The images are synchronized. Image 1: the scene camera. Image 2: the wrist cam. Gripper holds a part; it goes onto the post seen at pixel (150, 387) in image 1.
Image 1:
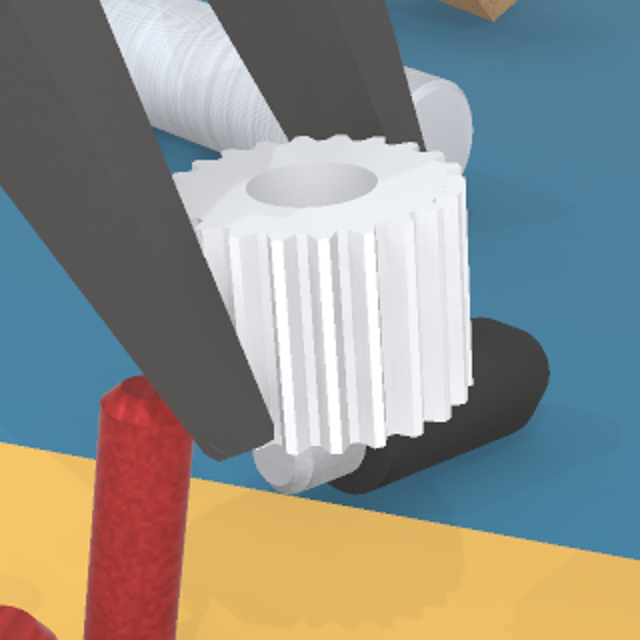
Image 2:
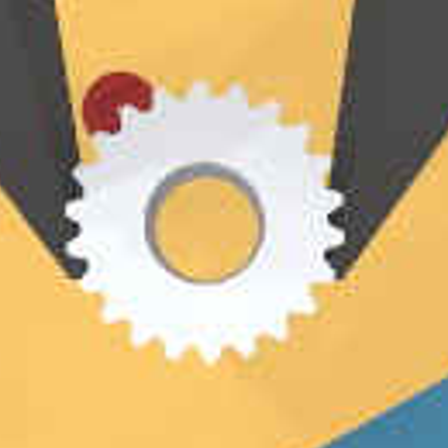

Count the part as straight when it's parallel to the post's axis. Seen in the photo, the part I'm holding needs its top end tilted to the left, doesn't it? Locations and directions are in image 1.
No
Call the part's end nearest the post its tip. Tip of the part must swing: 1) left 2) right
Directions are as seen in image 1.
1
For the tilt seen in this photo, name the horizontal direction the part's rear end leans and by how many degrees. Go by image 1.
Left, 9°
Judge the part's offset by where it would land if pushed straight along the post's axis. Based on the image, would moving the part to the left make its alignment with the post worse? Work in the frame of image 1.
No
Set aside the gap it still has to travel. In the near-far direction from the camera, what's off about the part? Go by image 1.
It's too near the camera.
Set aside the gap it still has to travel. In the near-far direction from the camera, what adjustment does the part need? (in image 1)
Move it farther from the camera.
